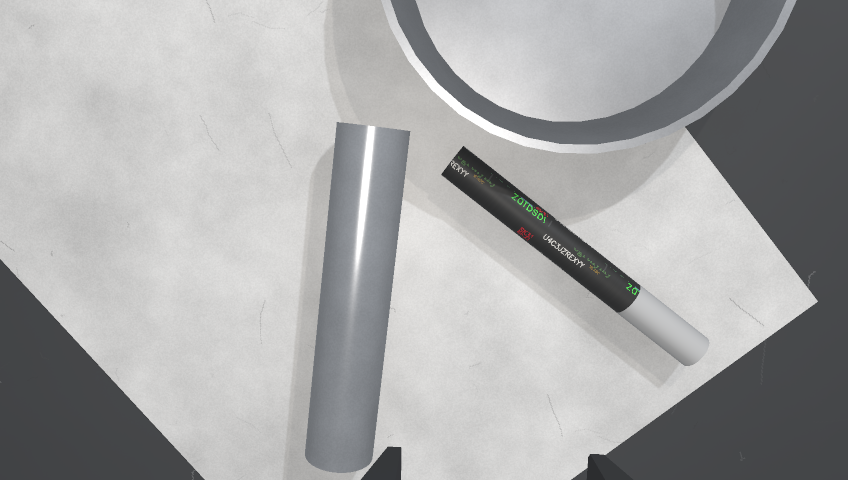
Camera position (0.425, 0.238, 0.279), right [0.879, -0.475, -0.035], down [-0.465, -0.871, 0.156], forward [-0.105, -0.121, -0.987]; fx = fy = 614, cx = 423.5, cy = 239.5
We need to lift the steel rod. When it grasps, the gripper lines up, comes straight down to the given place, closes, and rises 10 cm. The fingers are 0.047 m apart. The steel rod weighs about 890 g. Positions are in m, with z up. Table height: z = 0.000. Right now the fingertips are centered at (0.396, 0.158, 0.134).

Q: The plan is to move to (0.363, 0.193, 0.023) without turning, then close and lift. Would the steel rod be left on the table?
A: Yes

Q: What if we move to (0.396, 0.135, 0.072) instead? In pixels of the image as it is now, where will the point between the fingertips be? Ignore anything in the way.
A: (509, 437)

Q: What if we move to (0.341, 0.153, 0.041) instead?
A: (364, 424)

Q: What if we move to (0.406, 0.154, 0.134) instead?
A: (536, 475)

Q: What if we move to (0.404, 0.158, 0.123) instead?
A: (516, 444)
